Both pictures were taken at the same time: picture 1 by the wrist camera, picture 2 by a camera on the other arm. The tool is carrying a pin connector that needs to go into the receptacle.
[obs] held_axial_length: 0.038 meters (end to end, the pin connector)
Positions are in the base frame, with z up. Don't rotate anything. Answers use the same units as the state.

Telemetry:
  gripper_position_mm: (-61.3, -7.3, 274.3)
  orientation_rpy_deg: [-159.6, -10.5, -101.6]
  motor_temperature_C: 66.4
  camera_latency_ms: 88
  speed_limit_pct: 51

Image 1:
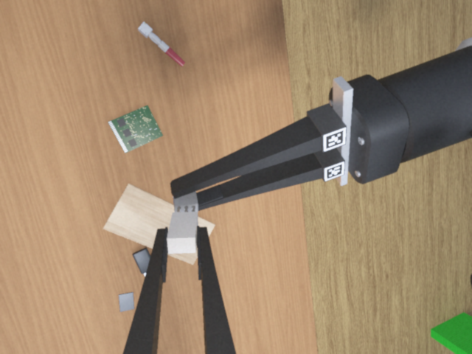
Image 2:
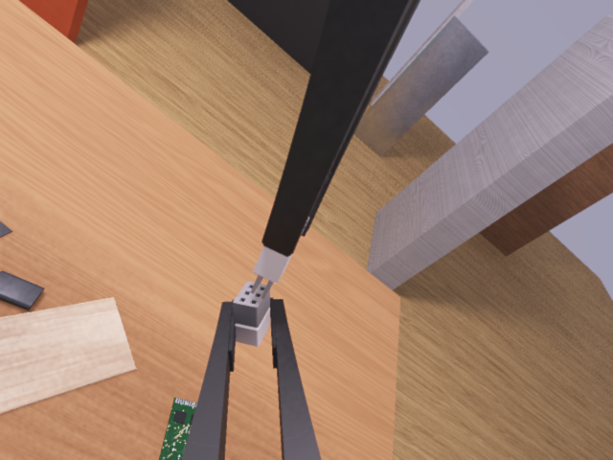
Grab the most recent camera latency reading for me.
88 ms

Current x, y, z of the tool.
(-61.3, -7.3, 274.3)

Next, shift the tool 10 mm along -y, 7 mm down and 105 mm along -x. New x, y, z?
(-166.3, -17.3, 267.3)
